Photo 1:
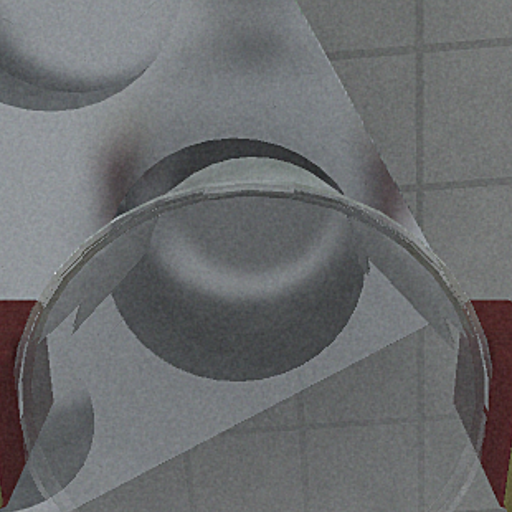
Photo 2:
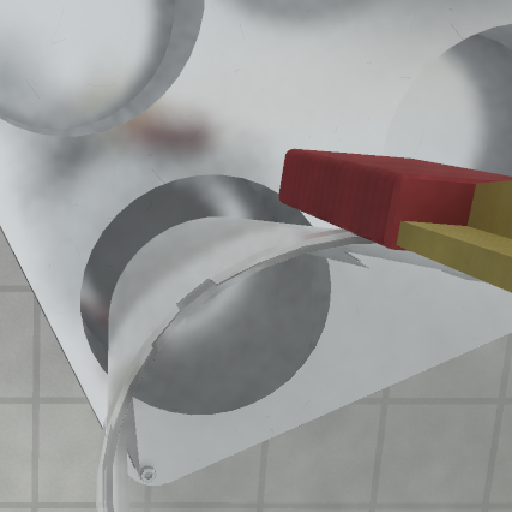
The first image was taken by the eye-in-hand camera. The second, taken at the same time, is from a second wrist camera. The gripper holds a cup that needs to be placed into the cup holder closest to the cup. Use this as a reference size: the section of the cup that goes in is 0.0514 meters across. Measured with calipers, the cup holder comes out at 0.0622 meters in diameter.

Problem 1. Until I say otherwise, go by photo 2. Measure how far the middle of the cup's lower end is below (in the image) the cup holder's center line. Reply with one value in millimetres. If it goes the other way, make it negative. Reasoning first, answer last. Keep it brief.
Leading end at [213, 319], cup holder at [205, 299]
Gap along the axis ≈ 2.6 mm
Pushed straight in, it lands at [209, 315]
Its miss has a component of 16.5 px down in the image
Scale that way ≈ 3.85 px/mm
Offset = 16.5 / 3.85 = 4.3 mm
Answer: 4.3
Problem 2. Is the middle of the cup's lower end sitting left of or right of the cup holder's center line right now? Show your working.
Leading end at [213, 319], cup holder at [205, 299]
Gap along the axis ≈ 2.6 mm
Pushed straight in, it lands at [209, 315]
Its miss has a component of 5.5 px right
Scale that way ≈ 4.02 px/mm
Offset = 5.5 / 4.02 = 1.4 mm
Answer: Right
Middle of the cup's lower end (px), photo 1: [253, 264]
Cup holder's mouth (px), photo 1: [235, 267]
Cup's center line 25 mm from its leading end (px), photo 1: [253, 306]
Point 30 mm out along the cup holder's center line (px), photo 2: [250, 346]
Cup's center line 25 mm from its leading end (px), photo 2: [250, 361]
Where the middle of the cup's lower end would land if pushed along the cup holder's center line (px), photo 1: [253, 260]
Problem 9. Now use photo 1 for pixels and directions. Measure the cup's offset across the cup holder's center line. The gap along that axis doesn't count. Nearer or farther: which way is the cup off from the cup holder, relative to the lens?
Nearer
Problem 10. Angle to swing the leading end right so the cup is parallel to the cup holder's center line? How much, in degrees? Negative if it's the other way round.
0
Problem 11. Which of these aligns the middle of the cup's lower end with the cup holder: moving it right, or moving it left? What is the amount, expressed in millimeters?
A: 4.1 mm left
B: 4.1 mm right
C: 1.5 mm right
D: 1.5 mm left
A
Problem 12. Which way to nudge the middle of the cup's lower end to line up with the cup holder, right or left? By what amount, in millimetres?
4.1 mm left
